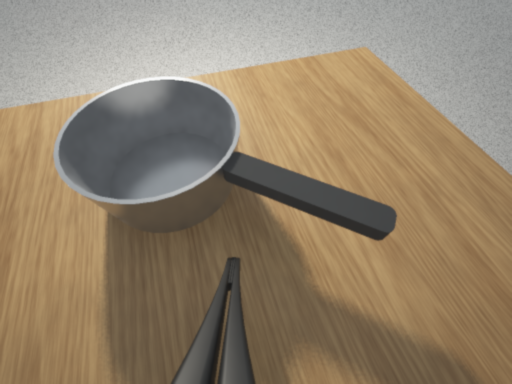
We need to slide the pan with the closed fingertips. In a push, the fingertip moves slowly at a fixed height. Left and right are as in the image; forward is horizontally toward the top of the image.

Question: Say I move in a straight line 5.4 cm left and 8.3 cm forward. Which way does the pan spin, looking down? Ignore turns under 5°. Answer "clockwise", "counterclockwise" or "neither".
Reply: neither

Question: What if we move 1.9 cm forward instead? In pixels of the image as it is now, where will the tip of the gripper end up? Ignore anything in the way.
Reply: [235, 236]

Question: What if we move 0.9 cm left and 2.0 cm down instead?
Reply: [223, 268]

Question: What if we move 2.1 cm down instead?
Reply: [235, 269]
